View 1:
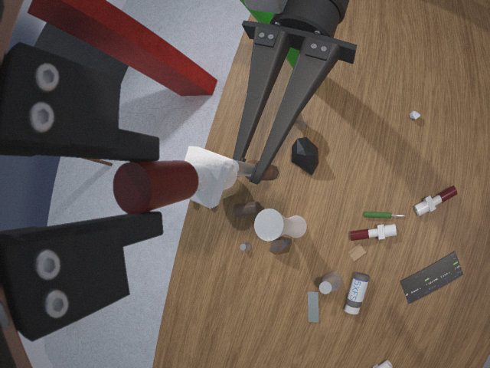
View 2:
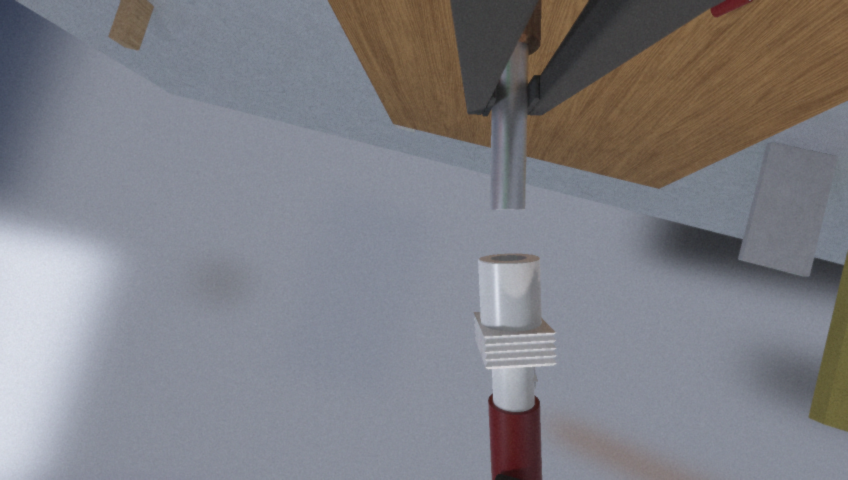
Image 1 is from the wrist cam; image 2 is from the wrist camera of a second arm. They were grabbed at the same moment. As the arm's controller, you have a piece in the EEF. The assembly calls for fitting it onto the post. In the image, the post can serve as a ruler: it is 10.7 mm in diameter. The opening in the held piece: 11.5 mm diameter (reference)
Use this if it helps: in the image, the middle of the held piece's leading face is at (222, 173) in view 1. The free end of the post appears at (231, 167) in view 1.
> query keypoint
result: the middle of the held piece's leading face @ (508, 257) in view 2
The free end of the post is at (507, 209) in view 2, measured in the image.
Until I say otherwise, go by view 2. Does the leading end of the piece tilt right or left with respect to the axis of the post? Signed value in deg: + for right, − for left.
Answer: -3

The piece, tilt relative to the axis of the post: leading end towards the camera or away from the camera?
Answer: towards

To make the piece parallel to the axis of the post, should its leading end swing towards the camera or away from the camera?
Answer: away

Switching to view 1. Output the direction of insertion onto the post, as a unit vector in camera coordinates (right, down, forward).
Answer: [0.32, -0.02, 0.95]

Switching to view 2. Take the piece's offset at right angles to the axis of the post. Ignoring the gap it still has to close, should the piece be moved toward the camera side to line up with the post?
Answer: Yes

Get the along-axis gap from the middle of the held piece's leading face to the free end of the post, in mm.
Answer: 15 mm

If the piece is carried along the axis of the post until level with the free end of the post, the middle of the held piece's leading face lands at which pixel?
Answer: (509, 210)

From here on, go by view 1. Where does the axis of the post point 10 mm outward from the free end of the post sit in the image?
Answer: (225, 167)

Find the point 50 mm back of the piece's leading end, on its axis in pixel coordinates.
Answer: (178, 180)

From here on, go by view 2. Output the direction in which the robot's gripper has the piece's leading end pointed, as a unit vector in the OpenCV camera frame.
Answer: [-0.06, -0.99, -0.11]

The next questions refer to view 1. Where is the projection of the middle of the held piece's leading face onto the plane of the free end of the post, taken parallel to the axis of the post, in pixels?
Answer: (231, 173)

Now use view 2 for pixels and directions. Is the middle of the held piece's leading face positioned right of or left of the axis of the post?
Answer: right

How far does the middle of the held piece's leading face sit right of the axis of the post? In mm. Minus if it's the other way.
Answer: +1

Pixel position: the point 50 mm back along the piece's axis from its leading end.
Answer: (513, 406)

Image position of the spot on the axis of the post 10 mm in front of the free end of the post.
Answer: (506, 242)
